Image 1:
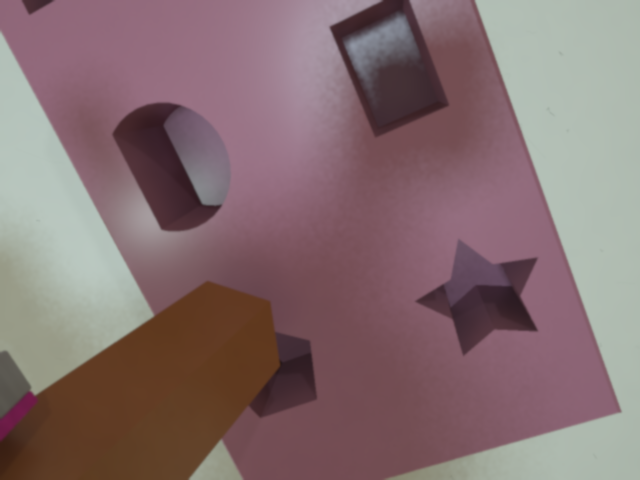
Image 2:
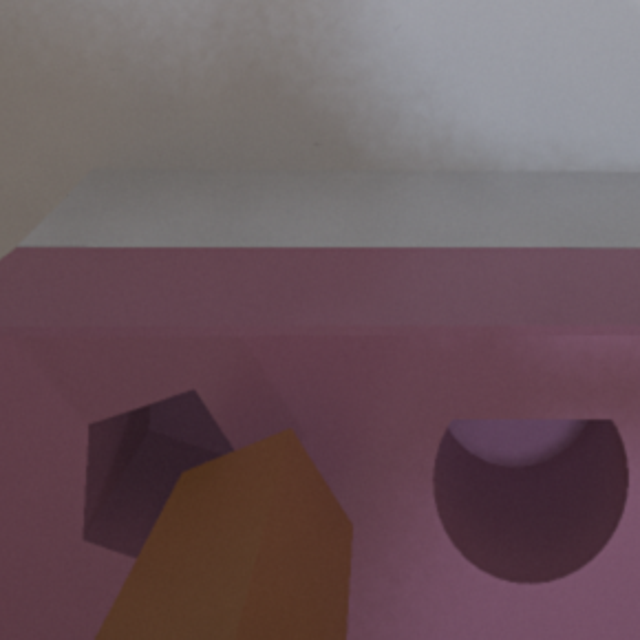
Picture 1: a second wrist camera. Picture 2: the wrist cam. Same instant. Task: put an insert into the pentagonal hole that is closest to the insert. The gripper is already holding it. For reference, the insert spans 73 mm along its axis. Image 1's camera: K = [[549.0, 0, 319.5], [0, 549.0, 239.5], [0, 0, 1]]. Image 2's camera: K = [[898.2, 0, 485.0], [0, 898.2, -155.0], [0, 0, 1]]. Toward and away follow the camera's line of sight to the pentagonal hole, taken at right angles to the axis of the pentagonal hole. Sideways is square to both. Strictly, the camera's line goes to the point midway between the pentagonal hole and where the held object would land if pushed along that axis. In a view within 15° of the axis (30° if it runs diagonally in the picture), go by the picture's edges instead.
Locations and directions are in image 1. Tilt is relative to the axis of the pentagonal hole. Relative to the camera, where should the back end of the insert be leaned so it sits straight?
Toward the camera

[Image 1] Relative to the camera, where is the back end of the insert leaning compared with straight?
Away from the camera

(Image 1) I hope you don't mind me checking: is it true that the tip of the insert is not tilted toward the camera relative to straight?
No

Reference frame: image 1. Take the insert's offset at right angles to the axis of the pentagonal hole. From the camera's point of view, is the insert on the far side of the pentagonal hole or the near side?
The near side

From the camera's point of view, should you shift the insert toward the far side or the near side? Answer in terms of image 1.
The far side

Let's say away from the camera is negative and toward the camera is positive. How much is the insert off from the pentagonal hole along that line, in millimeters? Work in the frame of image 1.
+10.9 mm

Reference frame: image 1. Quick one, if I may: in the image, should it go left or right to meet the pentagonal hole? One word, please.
right

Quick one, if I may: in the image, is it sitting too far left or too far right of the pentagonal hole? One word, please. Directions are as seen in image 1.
left

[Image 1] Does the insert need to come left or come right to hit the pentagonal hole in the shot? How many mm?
Right, 12.2 mm

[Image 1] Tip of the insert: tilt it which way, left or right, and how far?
10° to the left

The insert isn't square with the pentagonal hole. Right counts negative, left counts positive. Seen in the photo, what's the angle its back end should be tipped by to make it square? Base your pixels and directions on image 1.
-10°

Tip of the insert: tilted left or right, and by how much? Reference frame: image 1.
Right by 10°
